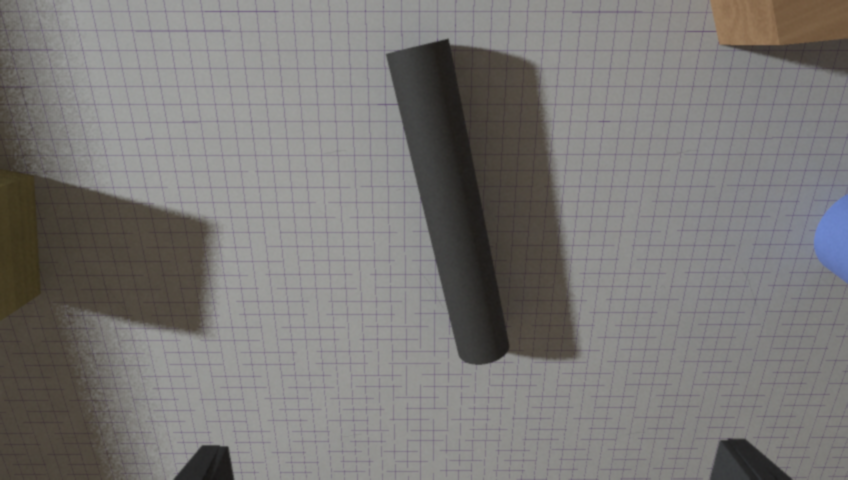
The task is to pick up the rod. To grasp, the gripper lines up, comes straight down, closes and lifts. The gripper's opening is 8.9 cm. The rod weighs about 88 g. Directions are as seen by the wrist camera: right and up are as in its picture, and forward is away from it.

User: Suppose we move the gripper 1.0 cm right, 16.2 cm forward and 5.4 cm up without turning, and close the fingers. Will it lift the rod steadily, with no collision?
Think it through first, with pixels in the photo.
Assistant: Open fingertips: (374, 215) and (551, 214)
Their height above the table: 0.9 cm
Way in: clear.
The fingers overlap it by 2.0 cm from their tips.
Width at the pads: 3.0 cm
Once gripped, the pads press on it about 10° from head-on.
Weight: about 88 g
Center of mass: (454, 214), 0.2 cm horizontally from the middle of where it's gripped
The pads can hold that.
Answer: Yes

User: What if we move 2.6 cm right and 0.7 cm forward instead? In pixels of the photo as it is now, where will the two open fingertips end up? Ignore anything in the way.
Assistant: (379, 449) and (826, 444)

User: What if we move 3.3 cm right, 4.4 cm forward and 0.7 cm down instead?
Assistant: (415, 417) and (742, 413)

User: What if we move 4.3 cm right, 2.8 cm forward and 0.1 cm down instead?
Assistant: (457, 418) and (826, 414)

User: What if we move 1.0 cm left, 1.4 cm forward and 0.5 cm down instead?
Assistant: (209, 460) and (629, 454)
